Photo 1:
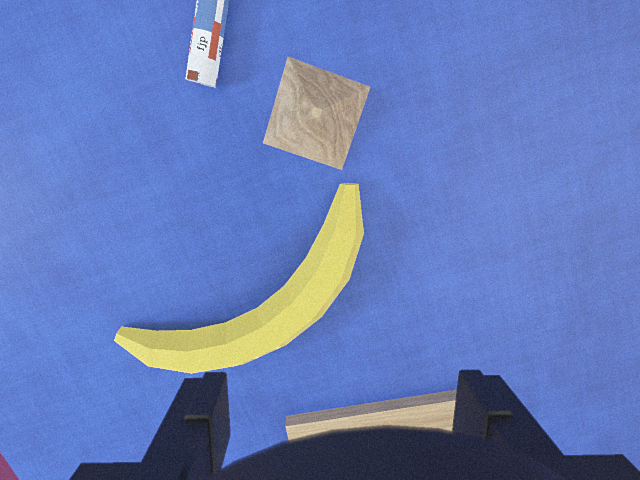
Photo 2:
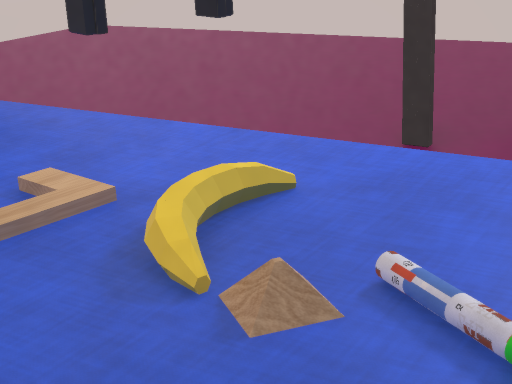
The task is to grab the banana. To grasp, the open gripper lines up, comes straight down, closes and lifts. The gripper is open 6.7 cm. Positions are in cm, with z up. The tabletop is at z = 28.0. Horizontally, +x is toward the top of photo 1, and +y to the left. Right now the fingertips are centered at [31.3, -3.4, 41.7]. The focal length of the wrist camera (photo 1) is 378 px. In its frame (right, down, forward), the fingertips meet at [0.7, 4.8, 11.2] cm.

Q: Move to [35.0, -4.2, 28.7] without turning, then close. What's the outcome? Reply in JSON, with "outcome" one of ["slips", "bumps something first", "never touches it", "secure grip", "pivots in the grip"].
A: {"outcome": "secure grip"}
